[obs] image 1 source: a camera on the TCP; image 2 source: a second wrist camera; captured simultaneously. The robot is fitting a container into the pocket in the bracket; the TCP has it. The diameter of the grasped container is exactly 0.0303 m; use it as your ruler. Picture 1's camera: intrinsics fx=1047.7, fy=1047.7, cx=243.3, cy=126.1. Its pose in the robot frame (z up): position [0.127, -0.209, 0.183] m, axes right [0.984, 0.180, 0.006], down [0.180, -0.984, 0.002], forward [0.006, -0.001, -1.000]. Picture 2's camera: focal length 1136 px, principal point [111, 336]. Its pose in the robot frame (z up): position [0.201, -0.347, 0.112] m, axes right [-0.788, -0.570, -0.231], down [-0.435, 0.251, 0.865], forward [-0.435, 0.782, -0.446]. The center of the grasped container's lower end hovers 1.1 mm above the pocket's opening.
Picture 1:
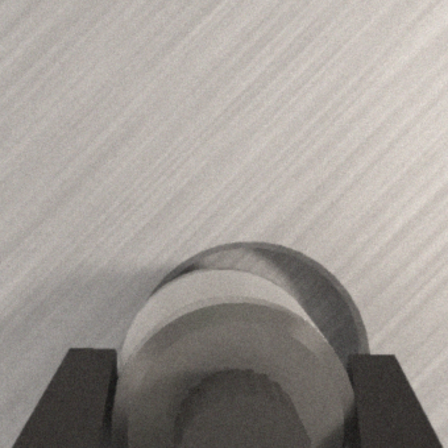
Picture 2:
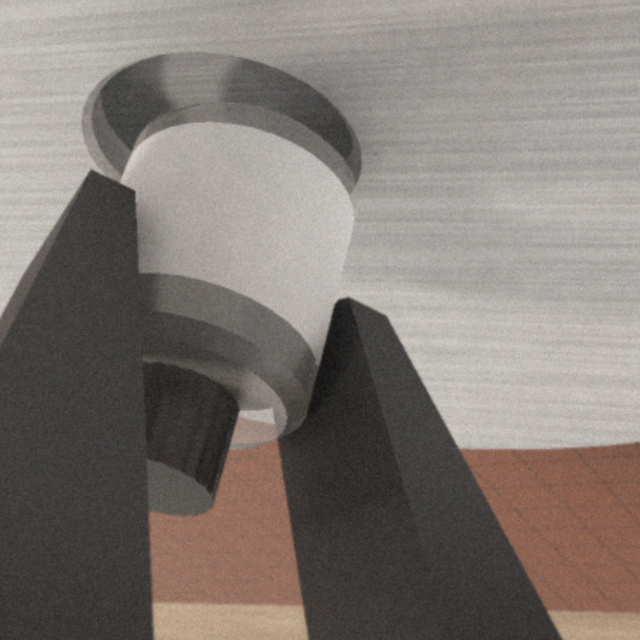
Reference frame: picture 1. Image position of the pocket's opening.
[250, 361]

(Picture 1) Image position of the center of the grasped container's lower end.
[220, 363]

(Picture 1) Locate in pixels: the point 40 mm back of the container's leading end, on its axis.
[240, 444]

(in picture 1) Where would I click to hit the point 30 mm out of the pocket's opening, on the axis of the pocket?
[252, 415]

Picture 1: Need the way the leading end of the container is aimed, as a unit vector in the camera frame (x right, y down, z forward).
[-0.08, -0.01, 1.00]

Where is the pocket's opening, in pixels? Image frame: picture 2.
[218, 151]

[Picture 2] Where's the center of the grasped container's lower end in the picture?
[246, 172]

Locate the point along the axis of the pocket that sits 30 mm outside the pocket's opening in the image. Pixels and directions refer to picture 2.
[171, 348]

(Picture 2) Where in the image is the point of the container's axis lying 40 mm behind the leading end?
[165, 435]

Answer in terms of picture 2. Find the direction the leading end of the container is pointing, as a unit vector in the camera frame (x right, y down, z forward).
[0.29, -0.83, 0.47]

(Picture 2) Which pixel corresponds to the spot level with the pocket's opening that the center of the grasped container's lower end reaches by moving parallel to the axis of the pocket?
[248, 165]

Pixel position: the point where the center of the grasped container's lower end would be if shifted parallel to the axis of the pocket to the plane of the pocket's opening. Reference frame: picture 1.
[220, 361]

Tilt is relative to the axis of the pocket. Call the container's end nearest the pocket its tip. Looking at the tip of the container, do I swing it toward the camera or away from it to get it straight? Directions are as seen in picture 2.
Toward

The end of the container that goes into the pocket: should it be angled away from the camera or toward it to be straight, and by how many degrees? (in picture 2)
Toward the camera, 2°

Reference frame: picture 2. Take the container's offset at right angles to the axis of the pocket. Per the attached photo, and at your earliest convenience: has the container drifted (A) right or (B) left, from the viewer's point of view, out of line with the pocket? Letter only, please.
A

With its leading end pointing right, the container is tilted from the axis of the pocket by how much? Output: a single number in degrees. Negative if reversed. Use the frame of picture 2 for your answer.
4

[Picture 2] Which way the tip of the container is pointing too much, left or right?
It points too much to the right.

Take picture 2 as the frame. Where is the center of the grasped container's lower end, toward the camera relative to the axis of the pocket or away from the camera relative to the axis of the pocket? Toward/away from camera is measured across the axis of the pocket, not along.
away

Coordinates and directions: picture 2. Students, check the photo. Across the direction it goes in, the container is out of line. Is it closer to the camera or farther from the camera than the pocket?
Farther
